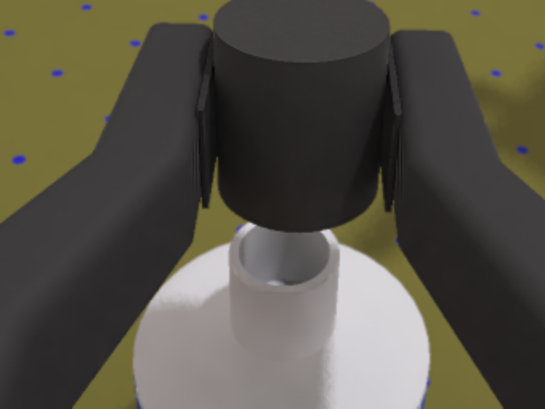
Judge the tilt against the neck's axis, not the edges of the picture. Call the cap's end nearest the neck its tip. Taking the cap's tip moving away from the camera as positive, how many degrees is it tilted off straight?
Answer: -5°

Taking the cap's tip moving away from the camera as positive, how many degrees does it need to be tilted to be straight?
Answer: 5°

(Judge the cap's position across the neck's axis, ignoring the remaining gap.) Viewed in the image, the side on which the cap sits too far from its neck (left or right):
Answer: Right

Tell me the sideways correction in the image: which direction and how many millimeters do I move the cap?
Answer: Left, 2 mm

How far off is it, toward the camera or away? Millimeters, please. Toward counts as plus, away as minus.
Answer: +10 mm

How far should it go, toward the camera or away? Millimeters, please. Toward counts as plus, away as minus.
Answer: -10 mm
